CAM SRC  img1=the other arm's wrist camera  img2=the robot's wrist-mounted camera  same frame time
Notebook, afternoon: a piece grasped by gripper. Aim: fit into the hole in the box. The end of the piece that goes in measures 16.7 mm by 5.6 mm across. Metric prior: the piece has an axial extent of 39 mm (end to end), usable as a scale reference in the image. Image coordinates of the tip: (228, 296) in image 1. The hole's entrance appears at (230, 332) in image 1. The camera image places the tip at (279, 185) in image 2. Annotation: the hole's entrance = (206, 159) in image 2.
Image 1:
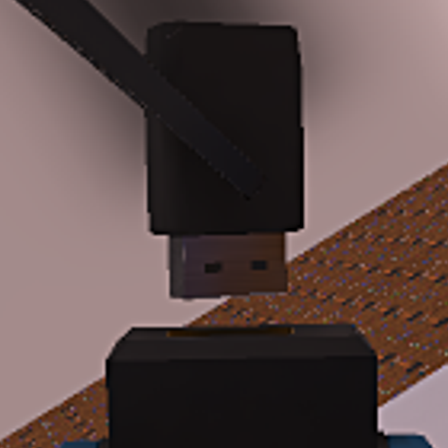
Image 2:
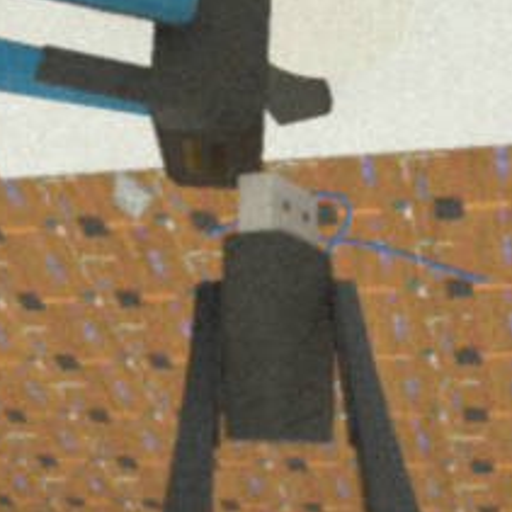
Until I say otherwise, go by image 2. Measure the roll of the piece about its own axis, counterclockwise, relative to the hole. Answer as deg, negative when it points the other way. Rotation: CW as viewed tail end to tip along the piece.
26
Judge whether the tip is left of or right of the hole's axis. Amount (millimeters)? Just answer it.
11 mm right
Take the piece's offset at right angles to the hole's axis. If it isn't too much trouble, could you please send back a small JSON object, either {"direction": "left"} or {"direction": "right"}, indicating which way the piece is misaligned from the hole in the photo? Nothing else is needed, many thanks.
{"direction": "right"}
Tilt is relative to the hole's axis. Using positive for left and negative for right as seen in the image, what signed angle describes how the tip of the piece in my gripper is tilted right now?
3°
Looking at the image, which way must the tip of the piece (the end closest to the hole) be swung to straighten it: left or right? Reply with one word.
right
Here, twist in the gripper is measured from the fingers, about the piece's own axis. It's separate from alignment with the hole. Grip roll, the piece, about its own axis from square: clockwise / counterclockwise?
counterclockwise
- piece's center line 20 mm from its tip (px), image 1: (225, 159)
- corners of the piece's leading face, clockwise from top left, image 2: (238, 174), (273, 169), (316, 196), (284, 200)
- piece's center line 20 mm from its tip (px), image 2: (279, 314)
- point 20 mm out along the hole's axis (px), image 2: (198, 286)
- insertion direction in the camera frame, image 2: [0.06, -0.97, 0.23]
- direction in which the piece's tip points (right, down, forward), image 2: [0.00, -0.97, 0.23]
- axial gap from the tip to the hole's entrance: 4 mm
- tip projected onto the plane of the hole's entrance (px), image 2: (280, 162)
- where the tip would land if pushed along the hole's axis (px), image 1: (229, 320)
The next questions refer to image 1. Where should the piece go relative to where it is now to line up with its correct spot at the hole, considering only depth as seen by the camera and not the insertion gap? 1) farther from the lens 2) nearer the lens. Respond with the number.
2
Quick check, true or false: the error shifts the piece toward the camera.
False
